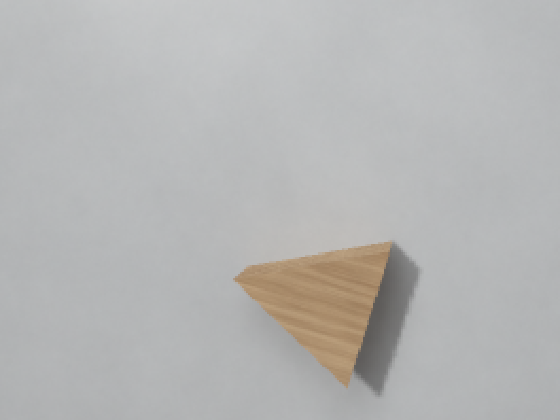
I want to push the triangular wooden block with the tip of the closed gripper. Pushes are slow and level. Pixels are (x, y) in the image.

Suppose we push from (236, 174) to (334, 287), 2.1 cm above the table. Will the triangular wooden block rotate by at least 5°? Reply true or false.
true
